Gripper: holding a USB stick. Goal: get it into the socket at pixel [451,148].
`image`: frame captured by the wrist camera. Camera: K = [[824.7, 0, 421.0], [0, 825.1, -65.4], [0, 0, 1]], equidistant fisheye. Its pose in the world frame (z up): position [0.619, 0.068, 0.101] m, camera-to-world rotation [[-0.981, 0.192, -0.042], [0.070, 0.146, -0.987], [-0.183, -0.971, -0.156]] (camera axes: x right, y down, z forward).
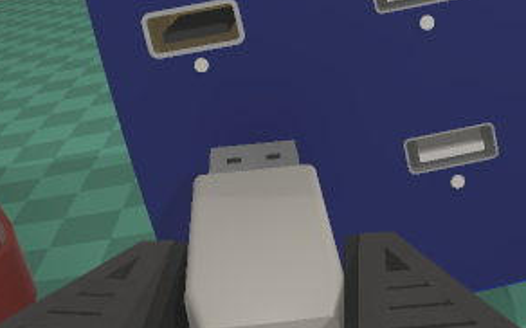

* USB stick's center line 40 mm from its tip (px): x=268, y=311
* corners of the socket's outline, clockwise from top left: x=405, y=141, x=491, y=124, x=496, y=155, x=412, y=172
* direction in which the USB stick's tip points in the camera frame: [-0.22, -0.12, 0.97]
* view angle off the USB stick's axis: 22°
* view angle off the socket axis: 24°
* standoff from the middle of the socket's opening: 2.5 mm
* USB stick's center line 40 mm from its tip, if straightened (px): x=207, y=318
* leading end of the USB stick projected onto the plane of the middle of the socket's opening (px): x=256, y=150

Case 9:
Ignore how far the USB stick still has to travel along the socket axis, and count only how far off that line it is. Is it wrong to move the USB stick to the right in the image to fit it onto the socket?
No

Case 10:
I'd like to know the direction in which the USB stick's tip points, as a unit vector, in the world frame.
[0.15, -0.99, 0.01]

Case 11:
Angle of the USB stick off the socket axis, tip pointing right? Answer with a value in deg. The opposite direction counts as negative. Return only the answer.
-9

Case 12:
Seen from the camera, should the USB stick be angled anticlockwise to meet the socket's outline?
Yes

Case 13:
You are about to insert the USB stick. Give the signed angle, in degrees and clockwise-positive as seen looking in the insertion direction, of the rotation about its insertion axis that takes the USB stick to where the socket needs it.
-8°

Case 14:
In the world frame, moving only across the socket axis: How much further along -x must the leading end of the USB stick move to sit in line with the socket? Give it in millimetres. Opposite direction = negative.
27.6

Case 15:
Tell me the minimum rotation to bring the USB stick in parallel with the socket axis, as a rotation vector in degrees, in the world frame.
[0, 0, -9]

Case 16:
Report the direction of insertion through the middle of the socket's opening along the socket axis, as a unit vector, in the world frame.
[0.00, -1.00, 0.00]

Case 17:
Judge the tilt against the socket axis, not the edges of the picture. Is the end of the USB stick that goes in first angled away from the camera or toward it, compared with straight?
away

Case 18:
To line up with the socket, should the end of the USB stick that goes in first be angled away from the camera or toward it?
toward

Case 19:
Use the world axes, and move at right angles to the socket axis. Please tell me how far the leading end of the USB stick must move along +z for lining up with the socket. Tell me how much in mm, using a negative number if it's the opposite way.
-5.2
